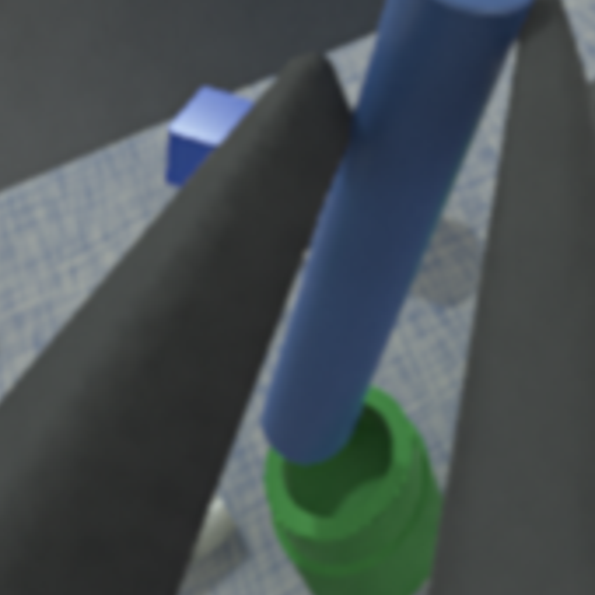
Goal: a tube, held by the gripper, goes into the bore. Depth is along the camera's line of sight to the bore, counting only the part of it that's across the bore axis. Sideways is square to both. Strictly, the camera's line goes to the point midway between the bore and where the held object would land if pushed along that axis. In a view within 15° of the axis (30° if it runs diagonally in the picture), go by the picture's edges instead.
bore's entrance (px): (338, 456)
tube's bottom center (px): (308, 414)
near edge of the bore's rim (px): (361, 505)
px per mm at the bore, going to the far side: 4.2
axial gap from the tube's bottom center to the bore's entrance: 13.3 mm
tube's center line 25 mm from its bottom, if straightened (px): (282, 359)
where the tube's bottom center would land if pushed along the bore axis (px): (321, 441)
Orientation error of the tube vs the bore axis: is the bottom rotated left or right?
left
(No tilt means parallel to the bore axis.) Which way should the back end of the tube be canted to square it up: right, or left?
It should be canted left.
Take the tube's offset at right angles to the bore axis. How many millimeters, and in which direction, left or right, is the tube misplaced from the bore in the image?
1.9 mm, left
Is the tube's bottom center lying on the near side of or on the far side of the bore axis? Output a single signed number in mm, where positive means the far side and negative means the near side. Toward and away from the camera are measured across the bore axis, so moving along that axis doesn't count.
5.3
